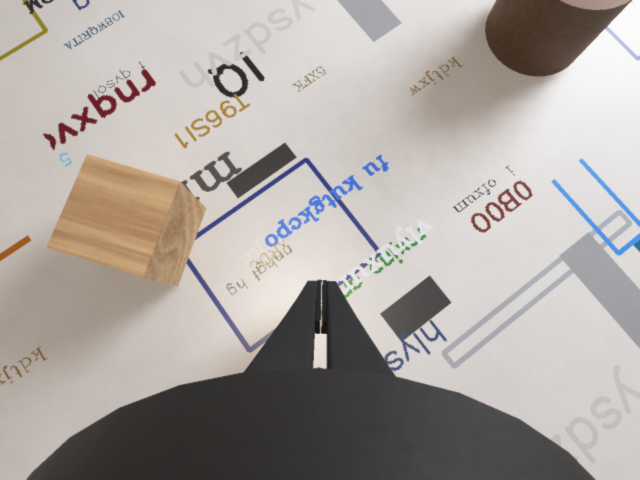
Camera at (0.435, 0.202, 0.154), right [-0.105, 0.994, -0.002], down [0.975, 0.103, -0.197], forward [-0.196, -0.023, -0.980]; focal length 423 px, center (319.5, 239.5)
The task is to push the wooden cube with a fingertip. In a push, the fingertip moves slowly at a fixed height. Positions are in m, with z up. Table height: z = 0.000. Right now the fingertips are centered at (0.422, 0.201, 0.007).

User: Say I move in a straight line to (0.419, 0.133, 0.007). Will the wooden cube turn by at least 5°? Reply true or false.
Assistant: true

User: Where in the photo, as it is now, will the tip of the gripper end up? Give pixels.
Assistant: (130, 257)

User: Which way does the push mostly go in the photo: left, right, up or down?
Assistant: left
